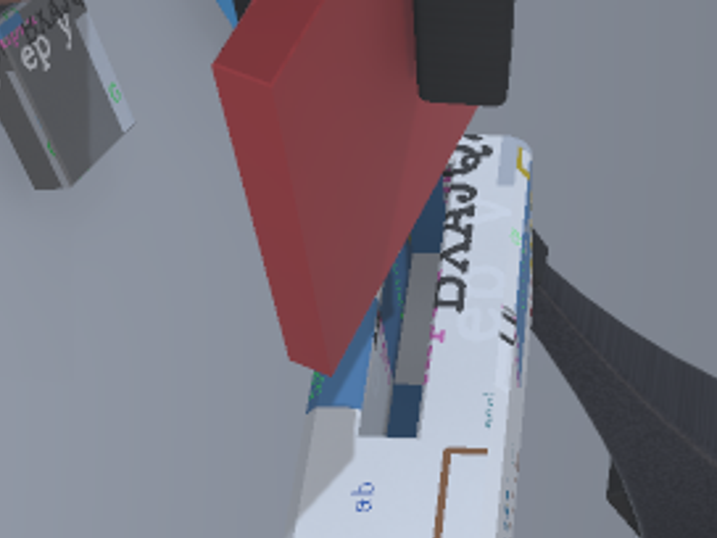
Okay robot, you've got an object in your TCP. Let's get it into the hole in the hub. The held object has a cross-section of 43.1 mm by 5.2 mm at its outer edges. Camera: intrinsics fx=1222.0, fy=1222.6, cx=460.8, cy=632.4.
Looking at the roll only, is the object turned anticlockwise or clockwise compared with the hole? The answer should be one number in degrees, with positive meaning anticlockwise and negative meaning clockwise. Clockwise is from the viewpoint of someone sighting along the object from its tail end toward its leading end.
-19
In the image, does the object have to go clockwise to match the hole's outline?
No.
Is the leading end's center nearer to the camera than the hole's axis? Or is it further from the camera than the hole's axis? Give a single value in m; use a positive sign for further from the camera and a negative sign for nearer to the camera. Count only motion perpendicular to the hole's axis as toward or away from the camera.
-0.0026
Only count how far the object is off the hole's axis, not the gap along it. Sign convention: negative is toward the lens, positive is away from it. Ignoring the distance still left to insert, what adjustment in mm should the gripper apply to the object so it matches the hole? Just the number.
2.6
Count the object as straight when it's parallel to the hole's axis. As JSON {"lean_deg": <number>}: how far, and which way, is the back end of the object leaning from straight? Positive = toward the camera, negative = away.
{"lean_deg": 9}
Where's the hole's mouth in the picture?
(407, 288)
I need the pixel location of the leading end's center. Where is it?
(393, 217)
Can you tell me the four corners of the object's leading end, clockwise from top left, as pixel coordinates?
(450, 71), (490, 85), (331, 378), (289, 361)
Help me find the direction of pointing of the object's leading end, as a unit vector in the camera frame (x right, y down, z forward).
[0.00, 0.31, 0.95]
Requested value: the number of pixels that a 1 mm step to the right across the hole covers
7.9
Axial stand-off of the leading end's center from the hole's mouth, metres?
0.0146 m
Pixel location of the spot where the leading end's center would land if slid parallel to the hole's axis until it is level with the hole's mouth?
(406, 304)
